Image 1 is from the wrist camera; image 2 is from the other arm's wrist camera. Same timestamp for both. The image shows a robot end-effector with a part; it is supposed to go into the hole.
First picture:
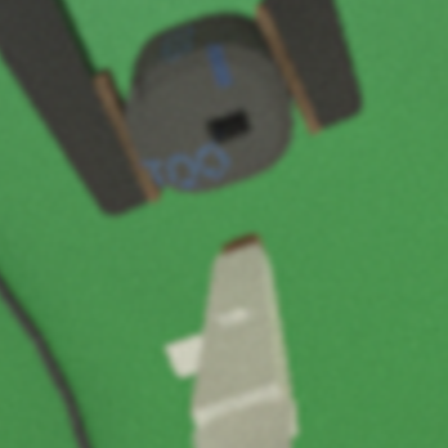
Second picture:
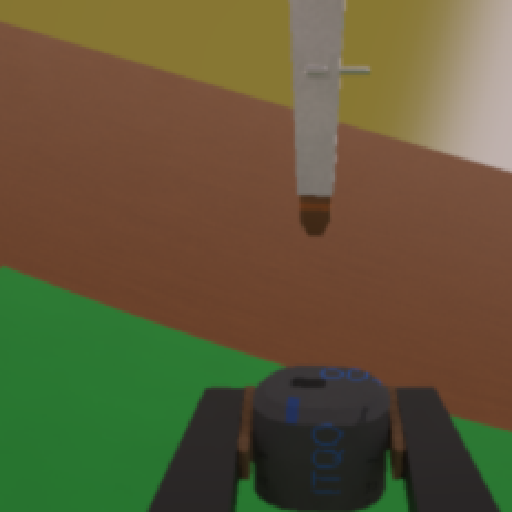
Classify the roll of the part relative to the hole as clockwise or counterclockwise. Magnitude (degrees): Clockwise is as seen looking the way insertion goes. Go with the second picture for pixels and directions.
Can't tell exactly from this view: somewhere between 6° clockwise and 24° counterclockwise. I'd look again from closer, or from another side.
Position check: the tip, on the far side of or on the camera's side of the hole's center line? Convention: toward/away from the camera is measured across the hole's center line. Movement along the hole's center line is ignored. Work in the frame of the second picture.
far side
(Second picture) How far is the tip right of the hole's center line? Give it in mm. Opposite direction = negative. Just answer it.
+0.8
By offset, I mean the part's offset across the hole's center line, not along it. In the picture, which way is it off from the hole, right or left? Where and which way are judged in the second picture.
right
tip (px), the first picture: [243, 240]
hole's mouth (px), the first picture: [229, 127]
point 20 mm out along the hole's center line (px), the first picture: [228, 190]
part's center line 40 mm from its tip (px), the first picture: [244, 423]
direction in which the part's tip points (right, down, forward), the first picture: [0.01, -0.22, 0.98]
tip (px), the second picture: [315, 234]
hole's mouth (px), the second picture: [307, 382]
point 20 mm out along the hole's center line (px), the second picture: [309, 249]
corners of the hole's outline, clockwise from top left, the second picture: [291, 377], [325, 378], [324, 387], [289, 386]
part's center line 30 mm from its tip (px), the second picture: [317, 21]
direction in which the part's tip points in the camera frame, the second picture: [-0.01, 0.99, 0.11]
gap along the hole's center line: 20.5 mm
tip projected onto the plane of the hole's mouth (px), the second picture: [313, 365]
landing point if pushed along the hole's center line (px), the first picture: [242, 172]
